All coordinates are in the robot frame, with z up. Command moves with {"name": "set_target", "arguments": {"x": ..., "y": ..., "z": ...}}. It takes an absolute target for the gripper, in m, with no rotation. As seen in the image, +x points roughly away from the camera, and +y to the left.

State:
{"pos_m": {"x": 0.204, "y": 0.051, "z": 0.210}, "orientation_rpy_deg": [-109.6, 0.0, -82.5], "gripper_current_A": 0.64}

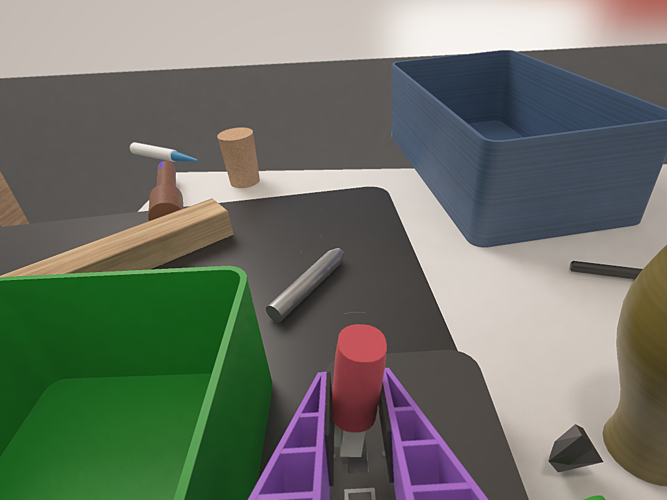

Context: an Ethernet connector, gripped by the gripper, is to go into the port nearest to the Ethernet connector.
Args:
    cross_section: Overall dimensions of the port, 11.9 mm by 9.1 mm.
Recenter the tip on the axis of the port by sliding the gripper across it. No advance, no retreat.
{"name": "set_target", "arguments": {"x": 0.205, "y": 0.049, "z": 0.210}}

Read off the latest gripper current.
0.64 A
